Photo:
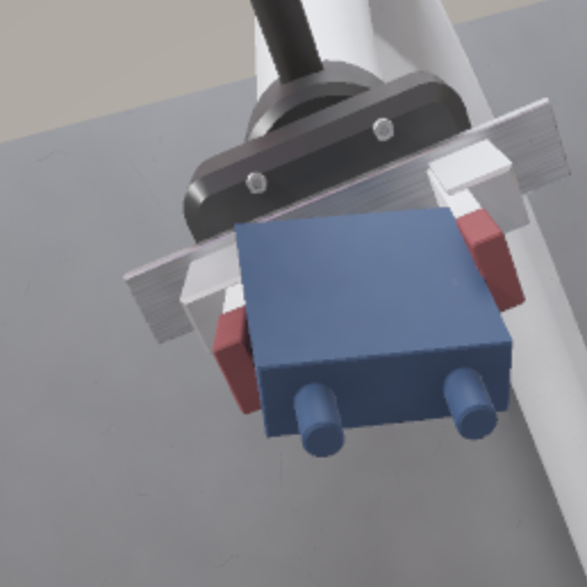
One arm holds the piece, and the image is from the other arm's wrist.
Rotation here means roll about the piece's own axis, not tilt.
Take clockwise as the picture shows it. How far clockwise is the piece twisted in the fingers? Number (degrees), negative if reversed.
+18

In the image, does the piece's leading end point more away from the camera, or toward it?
toward
